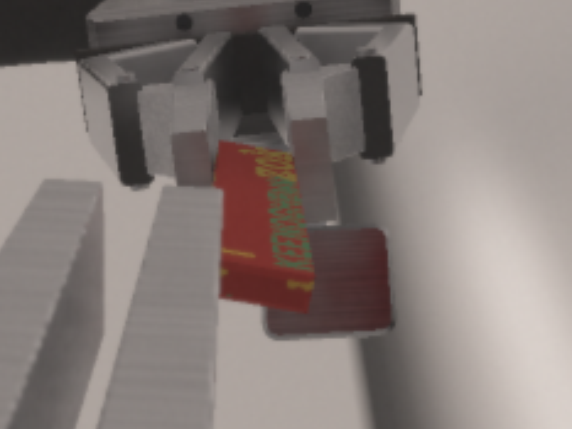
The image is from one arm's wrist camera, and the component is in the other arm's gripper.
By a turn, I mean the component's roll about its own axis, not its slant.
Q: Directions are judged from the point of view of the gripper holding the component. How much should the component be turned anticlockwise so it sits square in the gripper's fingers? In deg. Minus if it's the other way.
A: -17
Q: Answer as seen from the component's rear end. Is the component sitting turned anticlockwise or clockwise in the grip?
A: Anticlockwise
